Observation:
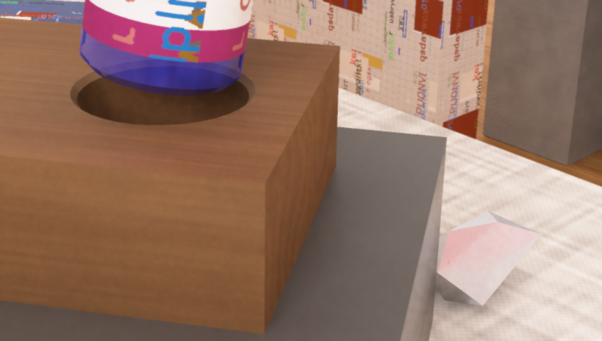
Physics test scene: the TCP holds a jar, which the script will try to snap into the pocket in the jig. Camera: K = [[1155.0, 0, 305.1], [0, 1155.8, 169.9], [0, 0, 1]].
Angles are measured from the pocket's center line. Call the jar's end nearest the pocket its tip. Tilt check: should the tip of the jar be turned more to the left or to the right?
right
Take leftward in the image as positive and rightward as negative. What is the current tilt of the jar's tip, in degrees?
9°
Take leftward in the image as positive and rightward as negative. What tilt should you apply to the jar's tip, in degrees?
-9°
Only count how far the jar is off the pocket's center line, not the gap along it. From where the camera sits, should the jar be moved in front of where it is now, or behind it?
behind
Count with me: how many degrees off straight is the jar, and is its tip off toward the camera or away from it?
2 degrees, toward the camera.
